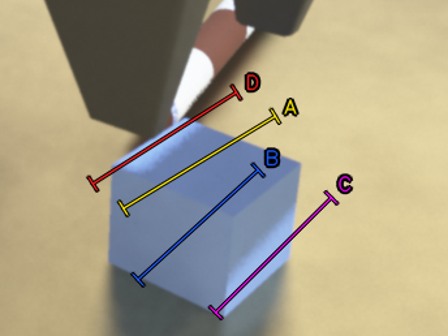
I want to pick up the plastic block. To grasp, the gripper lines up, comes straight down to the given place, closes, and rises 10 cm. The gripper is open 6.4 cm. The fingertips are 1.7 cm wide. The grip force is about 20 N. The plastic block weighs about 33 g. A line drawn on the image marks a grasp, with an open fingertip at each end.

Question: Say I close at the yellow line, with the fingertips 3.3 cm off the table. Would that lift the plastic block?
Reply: No.
